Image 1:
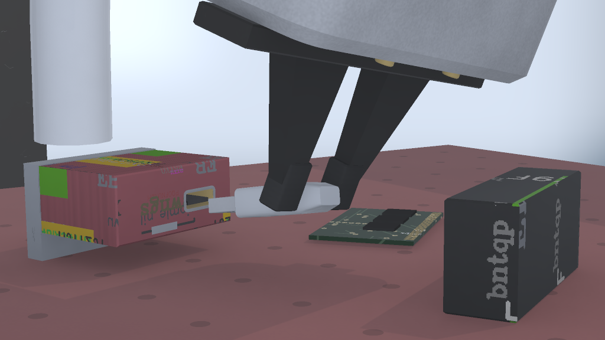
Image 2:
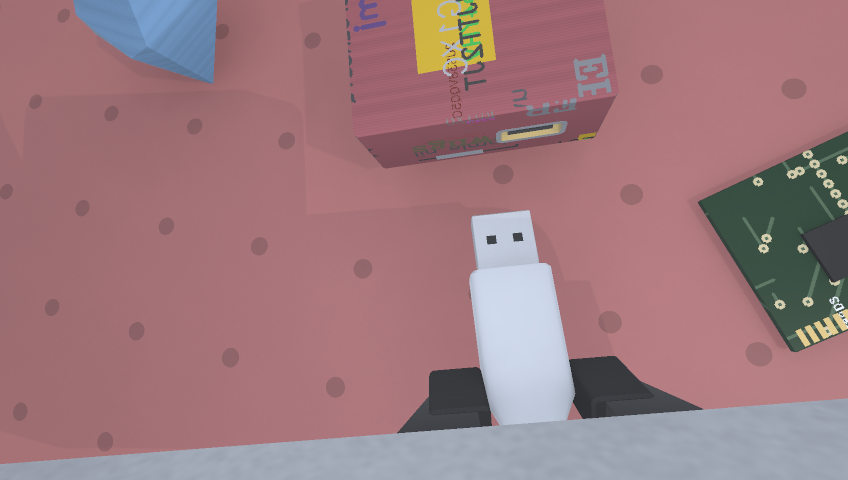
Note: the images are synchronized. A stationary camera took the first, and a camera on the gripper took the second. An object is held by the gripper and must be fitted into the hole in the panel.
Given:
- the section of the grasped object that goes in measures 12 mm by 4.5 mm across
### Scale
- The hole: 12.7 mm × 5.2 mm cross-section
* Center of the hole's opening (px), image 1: (199, 198)
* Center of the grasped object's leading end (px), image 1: (221, 205)
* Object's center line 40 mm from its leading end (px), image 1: (324, 196)
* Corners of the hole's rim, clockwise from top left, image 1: (185, 193), (212, 188), (213, 203), (186, 209)
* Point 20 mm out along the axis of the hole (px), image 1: (245, 205)
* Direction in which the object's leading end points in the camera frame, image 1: [-0.80, 0.09, 0.60]
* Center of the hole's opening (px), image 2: (530, 132)
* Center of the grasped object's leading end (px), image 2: (499, 216)
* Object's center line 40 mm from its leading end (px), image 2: (532, 421)
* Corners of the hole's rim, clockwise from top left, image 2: (500, 132), (562, 122), (559, 132), (501, 141)
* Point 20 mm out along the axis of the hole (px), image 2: (542, 223)
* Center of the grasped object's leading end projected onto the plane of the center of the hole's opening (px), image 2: (490, 137)
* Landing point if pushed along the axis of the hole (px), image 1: (180, 200)
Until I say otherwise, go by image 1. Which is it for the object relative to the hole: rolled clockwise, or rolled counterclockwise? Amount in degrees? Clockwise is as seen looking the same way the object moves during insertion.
Clockwise, 8°
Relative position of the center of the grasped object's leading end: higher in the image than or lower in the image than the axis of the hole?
Lower
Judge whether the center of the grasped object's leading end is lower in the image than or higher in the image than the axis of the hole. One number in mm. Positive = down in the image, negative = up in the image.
1.3
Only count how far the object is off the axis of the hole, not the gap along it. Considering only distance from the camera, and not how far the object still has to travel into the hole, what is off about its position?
It is too close to the camera
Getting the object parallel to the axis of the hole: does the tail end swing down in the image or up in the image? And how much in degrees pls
Down, 10°
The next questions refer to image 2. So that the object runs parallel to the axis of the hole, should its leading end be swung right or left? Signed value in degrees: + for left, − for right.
-3
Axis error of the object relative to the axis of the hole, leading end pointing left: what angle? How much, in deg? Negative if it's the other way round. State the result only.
3
